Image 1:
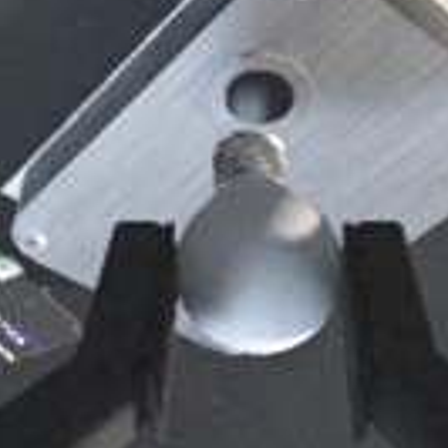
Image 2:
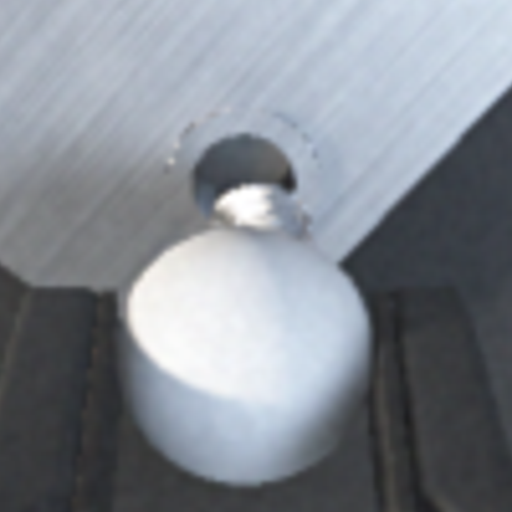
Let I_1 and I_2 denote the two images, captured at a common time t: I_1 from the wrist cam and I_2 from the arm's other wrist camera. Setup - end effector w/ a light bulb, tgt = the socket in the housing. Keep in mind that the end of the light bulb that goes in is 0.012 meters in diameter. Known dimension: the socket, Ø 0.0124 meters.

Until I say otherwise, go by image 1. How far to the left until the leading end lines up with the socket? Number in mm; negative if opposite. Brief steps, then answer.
Leading end at (247, 155), socket at (259, 98)
Gap along the axis ≈ 14.6 mm
Pushed straight in, it lands at (248, 98)
Its miss has a component of 10.9 px to the left
Scale that way ≈ 5.77 px/mm
Offset = 10.9 / 5.77 = 1.9 mm
Answer: -1.9
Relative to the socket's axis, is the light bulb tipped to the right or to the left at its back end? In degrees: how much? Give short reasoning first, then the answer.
Leading end at (247, 155)
30 mm back along its center line: (260, 284)
If it were straight, that would be at (246, 294)
The difference has a component of 13.7 px to the right
At about 6.88 px/mm, that's 13.7 / 6.88 = 2.0 mm
Its back end leans asin(2.0 / 30) = 4° that way, so its leading end points to the left
Answer: 4 degrees right
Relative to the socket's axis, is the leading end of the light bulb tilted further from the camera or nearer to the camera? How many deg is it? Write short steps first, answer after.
Leading end at (247, 155)
30 mm back along its center line: (260, 284)
If it were straight, that would be at (246, 294)
The difference has a component of 9.0 px nearer to the camera
At about 4.42 px/mm, that's 9.0 / 4.42 = 2.0 mm
Its back end leans asin(2.0 / 30) = 4° that way, so its leading end points further from the camera
Answer: 4 degrees further
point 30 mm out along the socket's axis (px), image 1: (259, 221)
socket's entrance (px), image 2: (243, 183)
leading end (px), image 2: (260, 231)
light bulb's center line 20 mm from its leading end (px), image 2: (249, 320)
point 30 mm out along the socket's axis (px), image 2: (243, 290)
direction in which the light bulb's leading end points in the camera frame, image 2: [0.07, -0.51, 0.86]
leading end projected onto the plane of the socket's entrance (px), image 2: (259, 183)
